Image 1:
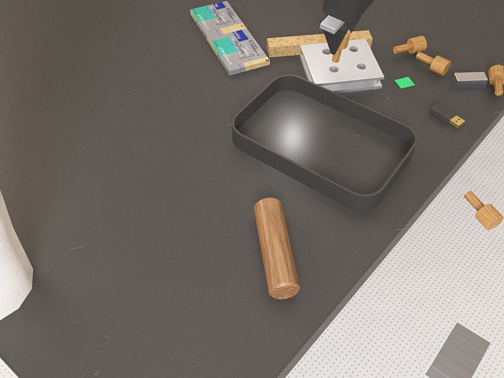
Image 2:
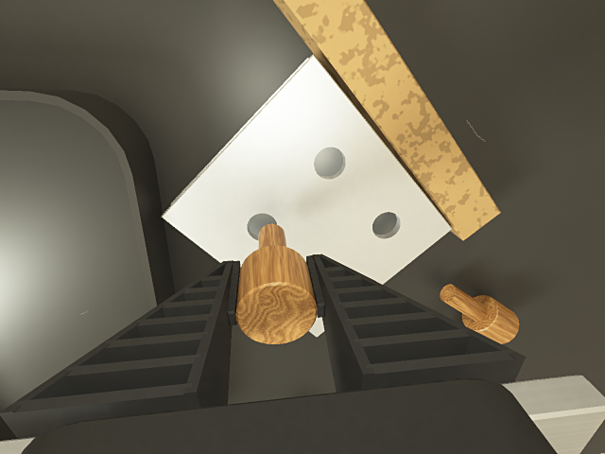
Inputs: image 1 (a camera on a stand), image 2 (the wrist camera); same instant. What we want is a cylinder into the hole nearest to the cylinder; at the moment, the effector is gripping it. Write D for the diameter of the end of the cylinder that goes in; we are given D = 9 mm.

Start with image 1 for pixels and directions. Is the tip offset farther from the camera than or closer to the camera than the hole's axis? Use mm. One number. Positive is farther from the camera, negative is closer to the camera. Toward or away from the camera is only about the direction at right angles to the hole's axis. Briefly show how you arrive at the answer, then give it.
Image 1: tip at (335, 60), hole at (333, 69)
Image 2: tip at (271, 235), hole at (262, 227)
Let g be the gap along the axis, d the offset away from image 1's camera, and s the offset to the right in image 1
s ≈ 0.1 mm
In image 1 it looks 10.4 mm out along the axis: 0.79 g + 0.62 d = 10.4
In image 2 it looks 3.3 mm across the axis (right is positive): 0.9 d + 0.44 s = 3.3
Solving: g = 10.3 mm, d = 3.6 mm
Answer: 3.6
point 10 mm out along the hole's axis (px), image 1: (335, 62)
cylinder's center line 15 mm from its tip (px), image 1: (337, 49)
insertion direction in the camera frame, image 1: [-0.01, 0.63, 0.78]
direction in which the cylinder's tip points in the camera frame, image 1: [-0.07, 0.60, 0.80]
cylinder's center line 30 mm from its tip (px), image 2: (275, 290)
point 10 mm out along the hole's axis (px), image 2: (262, 238)
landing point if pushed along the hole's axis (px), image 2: (271, 223)
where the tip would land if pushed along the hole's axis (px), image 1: (334, 67)
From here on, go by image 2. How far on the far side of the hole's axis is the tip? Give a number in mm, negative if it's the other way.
-1.3
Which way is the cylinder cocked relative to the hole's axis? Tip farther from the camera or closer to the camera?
closer
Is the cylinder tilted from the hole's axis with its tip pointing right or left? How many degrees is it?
0 degrees
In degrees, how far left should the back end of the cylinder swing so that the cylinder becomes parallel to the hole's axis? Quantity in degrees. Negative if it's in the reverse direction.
0
